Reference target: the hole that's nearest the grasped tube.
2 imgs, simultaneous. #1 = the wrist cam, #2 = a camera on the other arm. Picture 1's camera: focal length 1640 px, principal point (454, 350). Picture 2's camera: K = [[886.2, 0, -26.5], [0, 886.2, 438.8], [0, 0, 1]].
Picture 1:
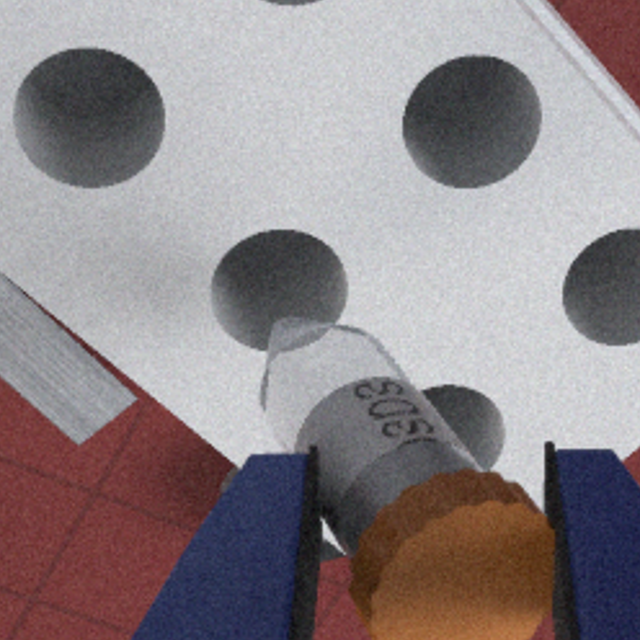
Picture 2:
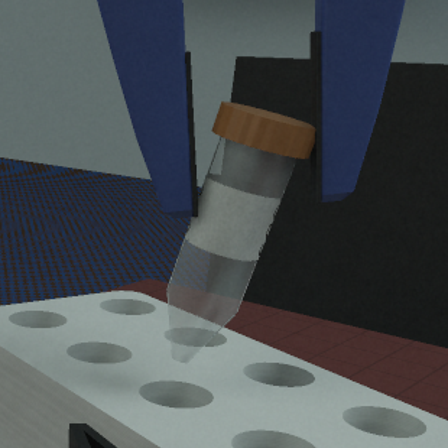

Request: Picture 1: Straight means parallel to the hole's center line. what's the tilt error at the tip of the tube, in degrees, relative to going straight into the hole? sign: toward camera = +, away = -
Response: +2°
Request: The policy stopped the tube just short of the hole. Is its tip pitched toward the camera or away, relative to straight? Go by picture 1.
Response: Its tip is pitched toward the camera.
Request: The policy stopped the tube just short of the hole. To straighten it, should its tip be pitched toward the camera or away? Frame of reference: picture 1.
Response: Its tip should be pitched away from the camera.
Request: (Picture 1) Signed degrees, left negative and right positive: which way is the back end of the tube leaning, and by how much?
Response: +12°
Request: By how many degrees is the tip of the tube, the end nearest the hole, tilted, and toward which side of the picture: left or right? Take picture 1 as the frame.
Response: 12° to the left
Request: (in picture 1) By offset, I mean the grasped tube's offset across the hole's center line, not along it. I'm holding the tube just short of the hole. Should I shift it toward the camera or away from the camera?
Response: I should shift it toward the camera.
